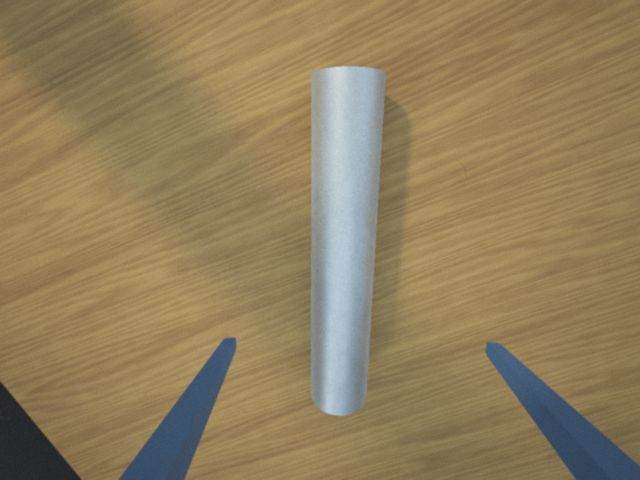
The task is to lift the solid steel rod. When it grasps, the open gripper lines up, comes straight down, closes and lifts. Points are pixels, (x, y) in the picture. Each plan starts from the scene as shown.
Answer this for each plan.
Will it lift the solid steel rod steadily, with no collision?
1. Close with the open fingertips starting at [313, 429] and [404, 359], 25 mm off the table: No.
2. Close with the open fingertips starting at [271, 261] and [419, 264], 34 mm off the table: No.
